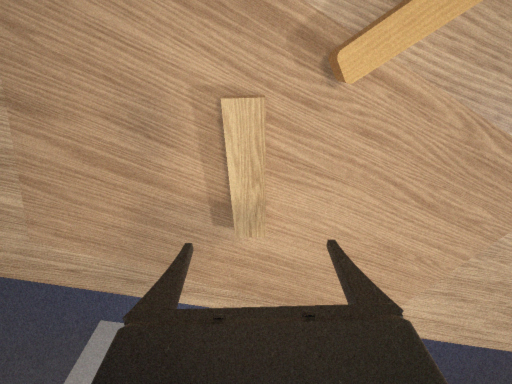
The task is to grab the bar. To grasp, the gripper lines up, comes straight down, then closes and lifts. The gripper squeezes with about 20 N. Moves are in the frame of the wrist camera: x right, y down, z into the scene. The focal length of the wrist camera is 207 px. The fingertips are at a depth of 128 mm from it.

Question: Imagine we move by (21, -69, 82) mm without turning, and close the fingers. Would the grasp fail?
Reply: Yes

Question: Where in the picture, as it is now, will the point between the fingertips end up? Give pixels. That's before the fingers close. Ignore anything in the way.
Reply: (279, 156)

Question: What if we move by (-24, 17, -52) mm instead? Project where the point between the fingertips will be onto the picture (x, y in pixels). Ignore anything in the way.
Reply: (198, 325)

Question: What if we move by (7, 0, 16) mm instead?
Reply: (269, 238)

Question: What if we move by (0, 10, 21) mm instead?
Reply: (259, 251)

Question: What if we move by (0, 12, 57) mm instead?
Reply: (258, 241)
